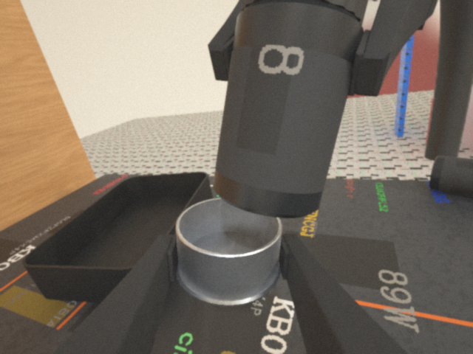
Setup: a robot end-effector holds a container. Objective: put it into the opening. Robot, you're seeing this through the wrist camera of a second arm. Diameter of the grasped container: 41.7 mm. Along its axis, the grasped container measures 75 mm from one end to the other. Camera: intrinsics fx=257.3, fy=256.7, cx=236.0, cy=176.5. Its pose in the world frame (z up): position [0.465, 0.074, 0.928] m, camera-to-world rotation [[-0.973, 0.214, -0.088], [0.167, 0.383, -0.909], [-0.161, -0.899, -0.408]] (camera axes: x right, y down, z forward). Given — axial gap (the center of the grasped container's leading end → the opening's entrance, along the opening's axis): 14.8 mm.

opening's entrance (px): (229, 221)
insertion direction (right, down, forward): [-0.02, 0.92, 0.38]
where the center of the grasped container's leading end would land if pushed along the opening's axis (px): (261, 229)
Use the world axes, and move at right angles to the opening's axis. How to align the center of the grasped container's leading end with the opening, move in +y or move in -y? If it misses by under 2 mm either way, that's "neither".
-y
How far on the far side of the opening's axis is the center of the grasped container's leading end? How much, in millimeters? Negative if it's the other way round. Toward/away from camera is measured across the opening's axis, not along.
-5.3
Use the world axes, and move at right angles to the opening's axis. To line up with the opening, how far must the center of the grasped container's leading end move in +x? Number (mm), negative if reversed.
12.4
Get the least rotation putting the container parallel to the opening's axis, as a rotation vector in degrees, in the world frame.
[-7, 9, -1]
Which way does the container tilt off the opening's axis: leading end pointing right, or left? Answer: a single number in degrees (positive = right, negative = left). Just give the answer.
-7
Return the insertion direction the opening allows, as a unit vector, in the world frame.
[0.18, 0.00, -0.98]
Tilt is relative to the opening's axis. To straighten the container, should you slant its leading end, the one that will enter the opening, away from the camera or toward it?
away
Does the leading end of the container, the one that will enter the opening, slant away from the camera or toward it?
toward
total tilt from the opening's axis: 12°
